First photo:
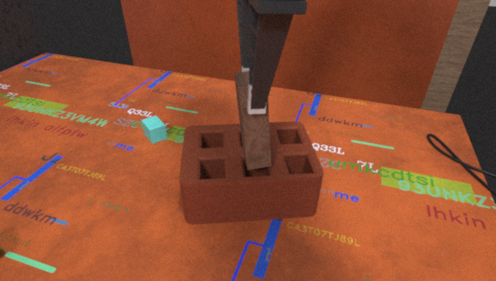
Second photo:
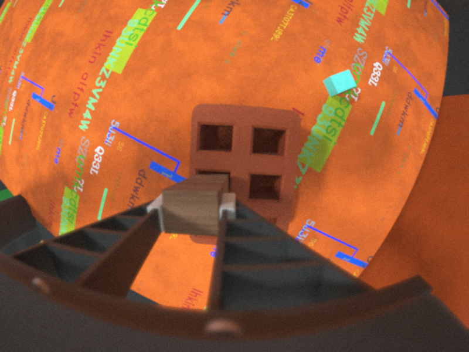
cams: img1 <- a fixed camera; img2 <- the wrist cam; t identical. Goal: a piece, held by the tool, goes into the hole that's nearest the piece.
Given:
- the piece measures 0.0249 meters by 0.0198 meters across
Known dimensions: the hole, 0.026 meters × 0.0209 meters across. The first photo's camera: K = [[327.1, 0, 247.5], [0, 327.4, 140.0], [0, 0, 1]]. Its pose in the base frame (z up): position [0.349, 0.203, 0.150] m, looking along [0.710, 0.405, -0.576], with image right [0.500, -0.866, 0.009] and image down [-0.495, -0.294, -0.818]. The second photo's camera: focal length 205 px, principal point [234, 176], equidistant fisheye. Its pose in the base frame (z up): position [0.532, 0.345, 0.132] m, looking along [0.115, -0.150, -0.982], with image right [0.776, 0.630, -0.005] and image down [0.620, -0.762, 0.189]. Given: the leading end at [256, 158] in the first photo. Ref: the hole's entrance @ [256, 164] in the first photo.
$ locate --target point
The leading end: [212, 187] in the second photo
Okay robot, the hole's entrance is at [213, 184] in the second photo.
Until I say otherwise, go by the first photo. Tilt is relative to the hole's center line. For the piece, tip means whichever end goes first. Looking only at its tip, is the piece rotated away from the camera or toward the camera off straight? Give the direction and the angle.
Away from the camera, 2°
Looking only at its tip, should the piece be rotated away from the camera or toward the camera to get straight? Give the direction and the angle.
Toward the camera, 2°
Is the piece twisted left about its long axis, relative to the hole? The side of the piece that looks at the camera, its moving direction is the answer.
No
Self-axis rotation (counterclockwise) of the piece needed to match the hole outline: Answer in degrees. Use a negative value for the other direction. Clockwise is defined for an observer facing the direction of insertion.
-4
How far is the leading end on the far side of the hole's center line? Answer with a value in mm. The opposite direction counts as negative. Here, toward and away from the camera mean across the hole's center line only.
-0.1
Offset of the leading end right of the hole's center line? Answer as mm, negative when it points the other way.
+0.5
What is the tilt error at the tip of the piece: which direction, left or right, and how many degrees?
Right, 5°
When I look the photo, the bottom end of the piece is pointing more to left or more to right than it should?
right
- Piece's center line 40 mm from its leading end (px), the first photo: [253, 119]
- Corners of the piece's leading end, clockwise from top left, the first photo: [243, 152], [264, 148], [270, 166], [248, 169]
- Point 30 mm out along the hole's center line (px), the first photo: [256, 135]
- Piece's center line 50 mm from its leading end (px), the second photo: [200, 200]
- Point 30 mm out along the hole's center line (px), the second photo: [208, 194]
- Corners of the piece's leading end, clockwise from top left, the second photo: [197, 175], [227, 175], [227, 198], [197, 198]
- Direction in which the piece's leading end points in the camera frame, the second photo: [0.02, -0.10, 0.99]
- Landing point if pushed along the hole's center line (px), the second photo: [213, 185]
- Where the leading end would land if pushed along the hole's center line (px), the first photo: [256, 164]
